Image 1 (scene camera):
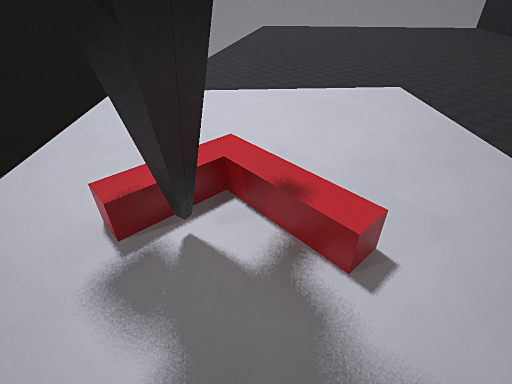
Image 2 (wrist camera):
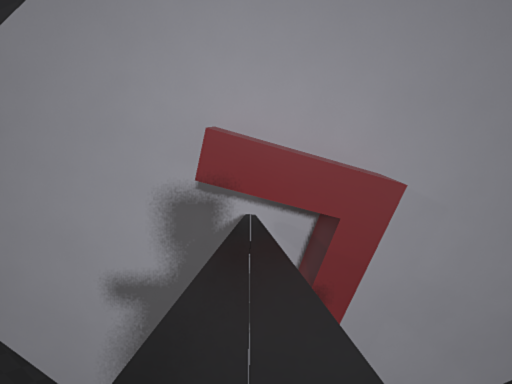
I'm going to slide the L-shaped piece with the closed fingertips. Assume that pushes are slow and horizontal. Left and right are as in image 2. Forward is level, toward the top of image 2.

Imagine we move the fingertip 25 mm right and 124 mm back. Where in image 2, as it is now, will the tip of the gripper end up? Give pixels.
(283, 366)

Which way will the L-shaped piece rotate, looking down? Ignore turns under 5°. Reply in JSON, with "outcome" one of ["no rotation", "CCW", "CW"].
{"outcome": "no rotation"}
